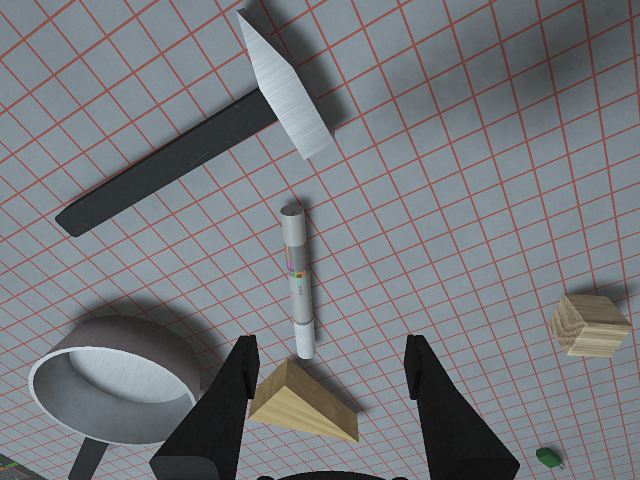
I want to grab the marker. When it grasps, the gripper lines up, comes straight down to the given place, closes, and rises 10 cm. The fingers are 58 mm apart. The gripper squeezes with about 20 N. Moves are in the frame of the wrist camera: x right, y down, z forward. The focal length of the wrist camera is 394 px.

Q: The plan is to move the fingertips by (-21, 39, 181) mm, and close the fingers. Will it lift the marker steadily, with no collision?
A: Yes.
